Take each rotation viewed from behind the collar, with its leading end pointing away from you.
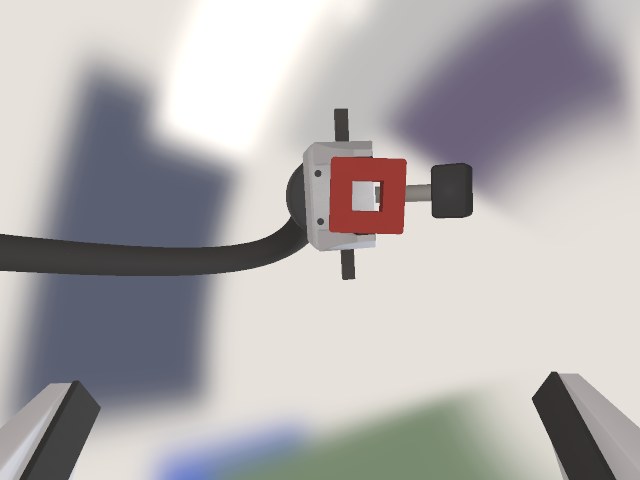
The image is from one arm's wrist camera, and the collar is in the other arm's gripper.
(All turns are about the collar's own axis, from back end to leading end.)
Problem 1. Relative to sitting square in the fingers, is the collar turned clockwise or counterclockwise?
Counterclockwise
